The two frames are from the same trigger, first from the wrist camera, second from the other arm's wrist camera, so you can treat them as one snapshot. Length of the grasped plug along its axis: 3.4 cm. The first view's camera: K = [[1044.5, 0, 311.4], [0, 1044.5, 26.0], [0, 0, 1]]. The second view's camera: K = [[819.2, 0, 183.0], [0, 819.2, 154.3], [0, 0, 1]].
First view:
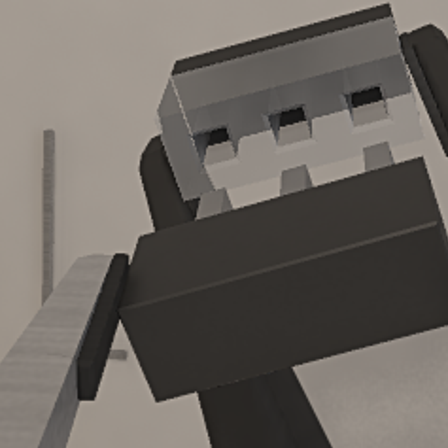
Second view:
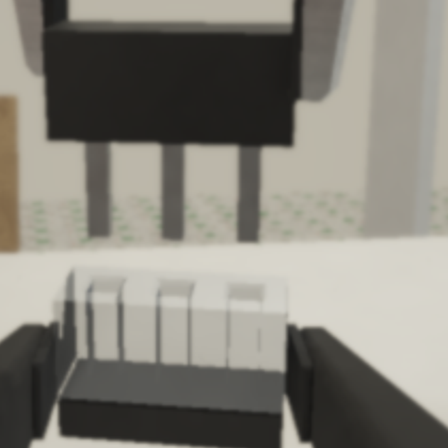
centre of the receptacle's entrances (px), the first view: (289, 129)
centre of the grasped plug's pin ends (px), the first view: (297, 178)
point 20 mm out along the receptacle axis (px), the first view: (285, 190)
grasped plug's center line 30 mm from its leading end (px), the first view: (292, 297)
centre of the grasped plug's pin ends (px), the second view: (173, 236)
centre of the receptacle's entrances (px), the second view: (173, 287)
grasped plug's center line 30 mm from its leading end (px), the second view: (173, 51)
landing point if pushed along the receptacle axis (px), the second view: (173, 296)
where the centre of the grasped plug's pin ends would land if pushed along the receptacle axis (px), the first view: (298, 147)
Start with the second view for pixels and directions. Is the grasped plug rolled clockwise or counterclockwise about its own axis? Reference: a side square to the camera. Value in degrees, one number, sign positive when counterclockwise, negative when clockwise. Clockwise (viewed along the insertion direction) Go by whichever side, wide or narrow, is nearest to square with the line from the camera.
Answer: -6
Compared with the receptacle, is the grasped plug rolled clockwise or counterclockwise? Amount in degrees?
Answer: counterclockwise, 1°
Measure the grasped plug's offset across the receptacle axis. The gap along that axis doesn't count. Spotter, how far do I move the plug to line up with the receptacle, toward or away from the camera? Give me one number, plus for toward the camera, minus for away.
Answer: -3.3 mm
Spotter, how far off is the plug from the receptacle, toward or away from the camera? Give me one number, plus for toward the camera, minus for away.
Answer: +3.3 mm
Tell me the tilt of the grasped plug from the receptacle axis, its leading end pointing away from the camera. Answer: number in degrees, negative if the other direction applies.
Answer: 0
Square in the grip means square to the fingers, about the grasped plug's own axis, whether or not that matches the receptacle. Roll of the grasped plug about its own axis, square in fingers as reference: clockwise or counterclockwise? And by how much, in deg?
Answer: counterclockwise, 20°
